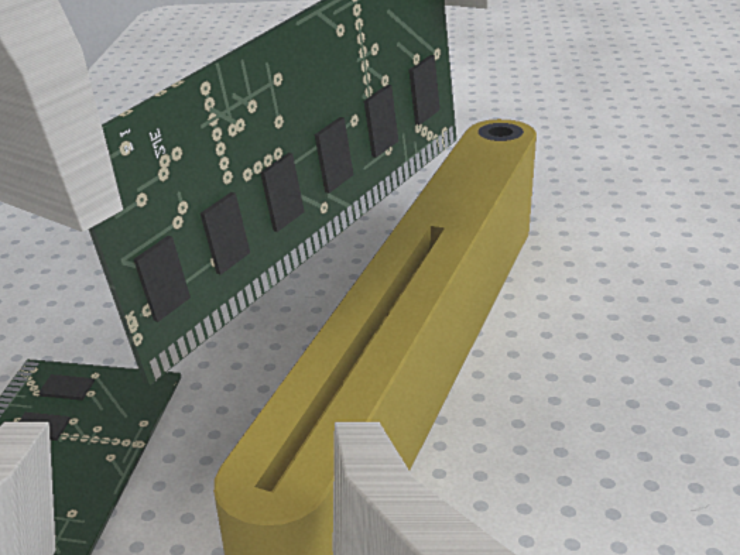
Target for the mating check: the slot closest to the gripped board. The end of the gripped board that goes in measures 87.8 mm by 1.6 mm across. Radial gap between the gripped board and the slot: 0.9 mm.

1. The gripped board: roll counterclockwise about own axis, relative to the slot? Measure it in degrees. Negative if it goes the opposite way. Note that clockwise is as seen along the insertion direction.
-16

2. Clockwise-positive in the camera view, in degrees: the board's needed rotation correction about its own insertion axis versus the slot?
-16°

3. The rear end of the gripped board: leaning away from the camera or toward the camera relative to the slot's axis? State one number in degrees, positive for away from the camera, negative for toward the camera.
-1

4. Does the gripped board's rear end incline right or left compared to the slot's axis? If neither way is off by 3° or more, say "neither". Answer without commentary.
Left

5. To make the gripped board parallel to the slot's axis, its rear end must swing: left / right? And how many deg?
Right, 6°
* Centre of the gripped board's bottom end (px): (321, 245)
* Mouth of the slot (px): (366, 334)
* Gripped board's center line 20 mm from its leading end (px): (302, 147)
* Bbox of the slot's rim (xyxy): [255, 226, 444, 491]
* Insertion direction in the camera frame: [0.09, 0.83, 0.56]
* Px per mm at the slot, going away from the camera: 3.0
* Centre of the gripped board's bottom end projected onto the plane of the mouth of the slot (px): (327, 340)
